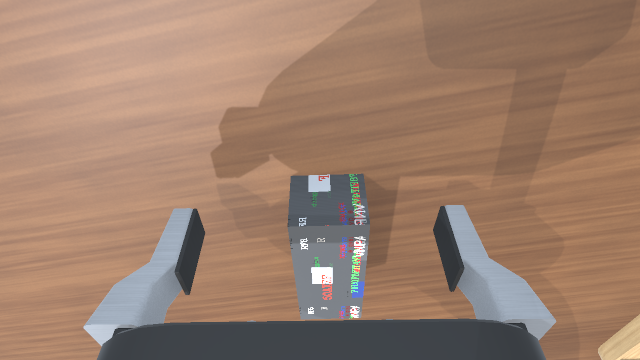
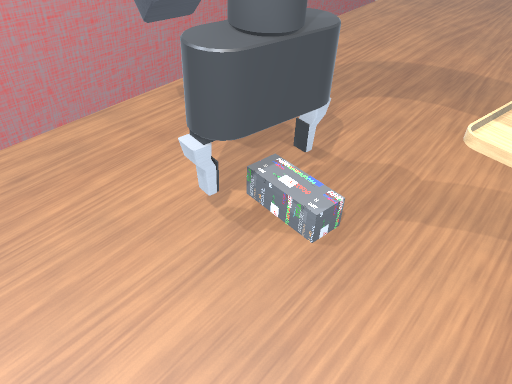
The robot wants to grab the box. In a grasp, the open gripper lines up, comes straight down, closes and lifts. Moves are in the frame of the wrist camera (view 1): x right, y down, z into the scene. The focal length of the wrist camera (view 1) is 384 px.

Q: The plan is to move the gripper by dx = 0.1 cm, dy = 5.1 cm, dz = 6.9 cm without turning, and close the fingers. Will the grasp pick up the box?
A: No.

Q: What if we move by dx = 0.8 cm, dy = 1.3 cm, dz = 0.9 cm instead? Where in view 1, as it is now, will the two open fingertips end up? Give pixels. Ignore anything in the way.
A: (228, 252) and (449, 249)

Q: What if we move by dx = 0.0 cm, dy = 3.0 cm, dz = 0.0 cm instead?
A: (201, 299) and (436, 296)

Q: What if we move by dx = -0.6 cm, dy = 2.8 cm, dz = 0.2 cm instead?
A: (188, 293) and (419, 290)

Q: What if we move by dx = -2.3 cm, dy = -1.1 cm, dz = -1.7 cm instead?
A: (117, 193) and (382, 189)

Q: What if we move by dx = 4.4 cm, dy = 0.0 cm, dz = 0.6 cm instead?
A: (318, 219) and (543, 216)

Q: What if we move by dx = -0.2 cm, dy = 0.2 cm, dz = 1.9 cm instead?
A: (211, 220) and (418, 218)
